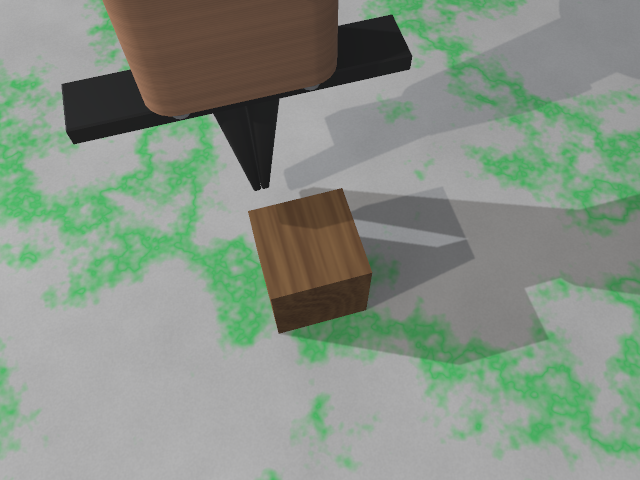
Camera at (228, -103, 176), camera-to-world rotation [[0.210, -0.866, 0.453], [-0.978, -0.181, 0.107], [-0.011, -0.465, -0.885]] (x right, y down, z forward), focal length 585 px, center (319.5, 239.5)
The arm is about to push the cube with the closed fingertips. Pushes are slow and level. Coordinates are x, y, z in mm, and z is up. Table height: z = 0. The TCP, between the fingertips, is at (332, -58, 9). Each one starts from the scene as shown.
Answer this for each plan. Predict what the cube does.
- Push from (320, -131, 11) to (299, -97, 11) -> It slides, and turns clockwise by about 15° (seen from above).
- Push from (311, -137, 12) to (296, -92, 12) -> It slides, and turns clockwise by about 20° (seen from above).
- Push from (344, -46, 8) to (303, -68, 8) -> It slides, and turns counterclockwise by about 20° (seen from above).
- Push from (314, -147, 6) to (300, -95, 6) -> It slides, and turns clockwise by about 10° (seen from above).
